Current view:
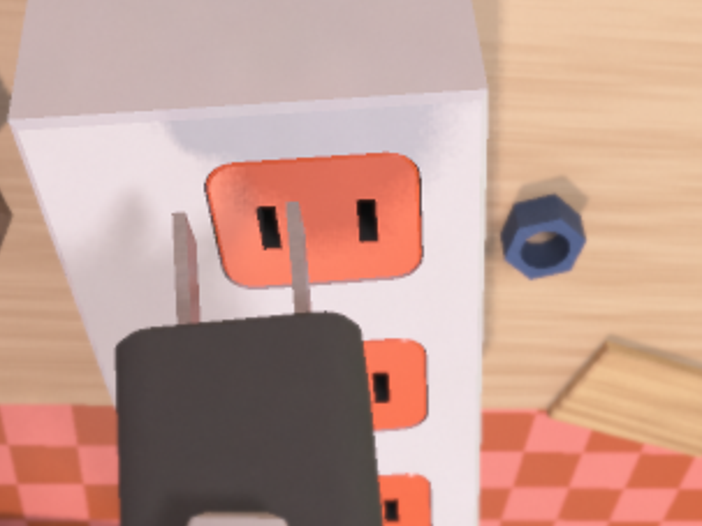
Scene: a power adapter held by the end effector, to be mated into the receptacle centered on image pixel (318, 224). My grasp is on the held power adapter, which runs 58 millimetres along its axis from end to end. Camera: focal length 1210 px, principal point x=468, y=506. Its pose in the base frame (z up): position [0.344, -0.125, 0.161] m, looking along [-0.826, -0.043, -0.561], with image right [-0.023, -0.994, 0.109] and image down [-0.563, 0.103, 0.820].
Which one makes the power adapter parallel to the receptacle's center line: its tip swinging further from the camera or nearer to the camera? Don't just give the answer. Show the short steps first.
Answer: If it were straight, the power adapter would be seen about 42° from end-on
It's seen about 57° from end-on
Its rear end leans 57 - 42 = 15° further from the camera, so its tip points nearer to the camera
=> further
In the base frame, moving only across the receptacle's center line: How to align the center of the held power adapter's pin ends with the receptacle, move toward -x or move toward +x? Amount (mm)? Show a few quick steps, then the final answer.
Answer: Move to the right ≈ 9.4 mm, along [-0.12, -0.99, 0.00]
Move further from the camera ≈ 11.4 mm, along [-0.99, 0.12, 0.00]
x: 9.4 × -0.12 + 11.4 × -0.99 = -12.4 mm
=> -x, 12.4 mm
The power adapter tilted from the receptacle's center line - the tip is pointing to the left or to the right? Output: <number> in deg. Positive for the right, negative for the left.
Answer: -2
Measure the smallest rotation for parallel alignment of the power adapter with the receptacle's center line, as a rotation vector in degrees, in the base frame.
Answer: [0, 15, 0]
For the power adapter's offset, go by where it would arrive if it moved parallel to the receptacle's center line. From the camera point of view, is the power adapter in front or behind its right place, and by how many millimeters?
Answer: In front, 11.4 mm
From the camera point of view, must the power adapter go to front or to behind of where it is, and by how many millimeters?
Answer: To behind, 11.4 mm
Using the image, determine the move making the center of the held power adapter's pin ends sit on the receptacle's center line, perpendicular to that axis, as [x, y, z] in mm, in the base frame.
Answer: [-12.5, -7.9, 0.0]
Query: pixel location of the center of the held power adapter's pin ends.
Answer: x=239, y=220
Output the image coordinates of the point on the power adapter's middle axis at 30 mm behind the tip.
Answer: x=256, y=462
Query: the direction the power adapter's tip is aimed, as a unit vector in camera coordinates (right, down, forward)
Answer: [-0.12, -0.94, 0.32]
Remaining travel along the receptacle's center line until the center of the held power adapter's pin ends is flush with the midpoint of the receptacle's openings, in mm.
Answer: 11.9 mm
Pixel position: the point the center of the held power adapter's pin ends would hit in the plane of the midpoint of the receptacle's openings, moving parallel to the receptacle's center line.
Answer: x=239, y=152
